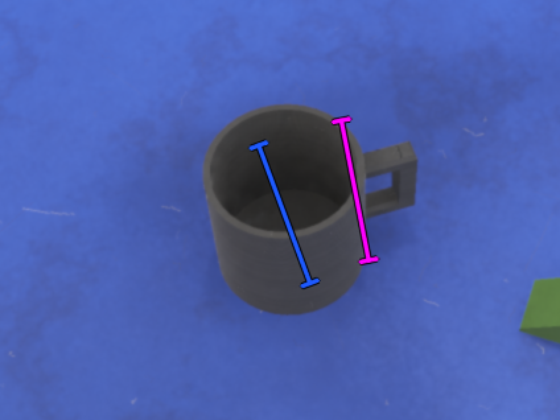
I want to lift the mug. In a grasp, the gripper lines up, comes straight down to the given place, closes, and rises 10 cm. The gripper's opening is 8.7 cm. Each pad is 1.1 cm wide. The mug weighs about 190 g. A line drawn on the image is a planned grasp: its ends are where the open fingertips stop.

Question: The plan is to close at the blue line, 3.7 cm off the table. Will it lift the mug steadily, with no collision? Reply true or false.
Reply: true
